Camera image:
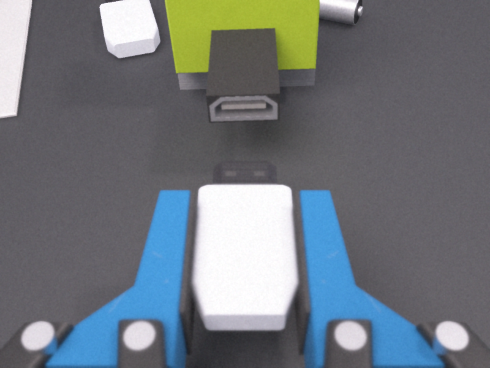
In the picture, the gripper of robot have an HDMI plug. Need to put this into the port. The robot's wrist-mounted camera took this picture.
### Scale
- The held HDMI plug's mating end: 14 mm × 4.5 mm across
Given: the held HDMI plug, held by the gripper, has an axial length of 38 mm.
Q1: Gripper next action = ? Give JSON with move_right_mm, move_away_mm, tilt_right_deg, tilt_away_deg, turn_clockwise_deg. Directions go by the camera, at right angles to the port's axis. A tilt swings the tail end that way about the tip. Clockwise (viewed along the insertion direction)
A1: {"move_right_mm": -0.3, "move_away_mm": 0.0, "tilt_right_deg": 0, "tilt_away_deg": 0, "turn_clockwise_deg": -2}
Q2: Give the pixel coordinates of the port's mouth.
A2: [243, 108]
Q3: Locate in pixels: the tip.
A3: [244, 167]
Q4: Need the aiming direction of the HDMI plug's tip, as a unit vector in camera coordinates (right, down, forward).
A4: [0.00, -0.72, 0.69]
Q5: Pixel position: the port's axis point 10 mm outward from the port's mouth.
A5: [243, 134]
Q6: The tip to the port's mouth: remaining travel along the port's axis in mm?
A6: 21 mm
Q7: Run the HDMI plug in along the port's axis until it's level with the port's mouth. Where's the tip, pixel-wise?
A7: [244, 108]
